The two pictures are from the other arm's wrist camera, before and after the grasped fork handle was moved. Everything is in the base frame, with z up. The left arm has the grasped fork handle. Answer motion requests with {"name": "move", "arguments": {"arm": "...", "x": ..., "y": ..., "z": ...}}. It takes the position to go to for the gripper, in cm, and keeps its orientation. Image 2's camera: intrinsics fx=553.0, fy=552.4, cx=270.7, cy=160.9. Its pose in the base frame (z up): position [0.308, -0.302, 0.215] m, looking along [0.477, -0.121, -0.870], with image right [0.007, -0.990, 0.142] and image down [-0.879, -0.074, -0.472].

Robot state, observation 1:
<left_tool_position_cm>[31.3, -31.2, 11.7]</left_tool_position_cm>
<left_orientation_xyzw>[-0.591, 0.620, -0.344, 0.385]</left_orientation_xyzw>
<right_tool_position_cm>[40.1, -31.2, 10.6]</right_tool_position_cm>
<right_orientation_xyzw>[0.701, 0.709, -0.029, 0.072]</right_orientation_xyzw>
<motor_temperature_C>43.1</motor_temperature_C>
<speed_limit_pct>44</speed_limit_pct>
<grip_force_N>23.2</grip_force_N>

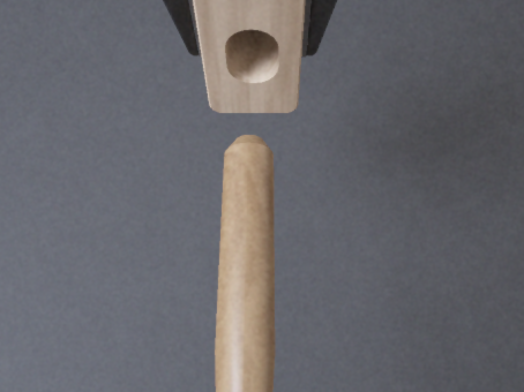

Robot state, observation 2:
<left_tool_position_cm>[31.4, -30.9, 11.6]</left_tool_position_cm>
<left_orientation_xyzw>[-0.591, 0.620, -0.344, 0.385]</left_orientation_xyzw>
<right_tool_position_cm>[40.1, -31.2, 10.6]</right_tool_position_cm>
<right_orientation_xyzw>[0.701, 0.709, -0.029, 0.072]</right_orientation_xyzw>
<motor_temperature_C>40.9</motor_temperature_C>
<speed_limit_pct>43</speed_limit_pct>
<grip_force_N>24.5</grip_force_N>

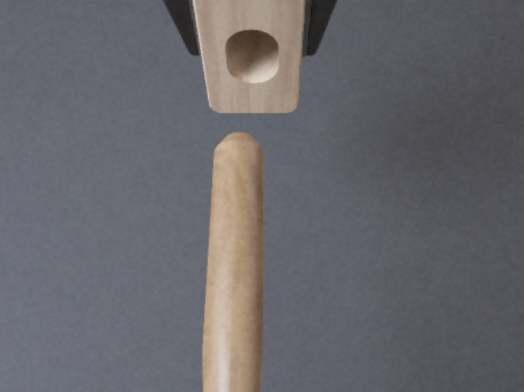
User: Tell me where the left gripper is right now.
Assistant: [31.4, -30.9, 11.6]
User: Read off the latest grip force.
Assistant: 24.5 N
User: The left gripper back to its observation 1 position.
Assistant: {"name": "move", "arguments": {"arm": "left", "x": 31.3, "y": -31.2, "z": 11.7}}
